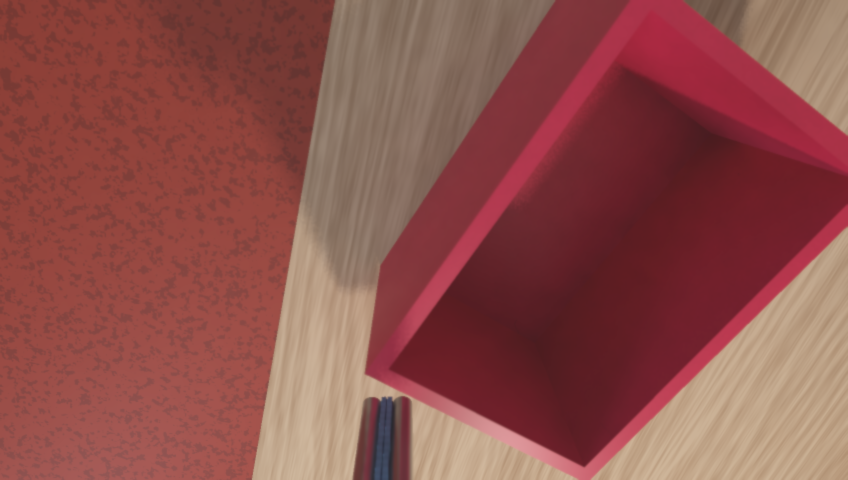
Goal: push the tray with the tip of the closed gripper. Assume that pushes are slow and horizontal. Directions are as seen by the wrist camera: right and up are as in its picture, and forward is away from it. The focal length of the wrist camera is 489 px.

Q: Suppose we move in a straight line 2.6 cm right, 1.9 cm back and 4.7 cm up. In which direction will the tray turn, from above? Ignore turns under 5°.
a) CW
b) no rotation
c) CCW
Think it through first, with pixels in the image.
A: The push goes from (388, 424) to (484, 268).
In the image, it goes mostly up.
The center of mass is at (565, 226). Projected to the push's height, it's at (581, 245).
The push's line passes left of the center of mass.
Pushing up, left of the center of mass, turns it clockwise.
Answer: a
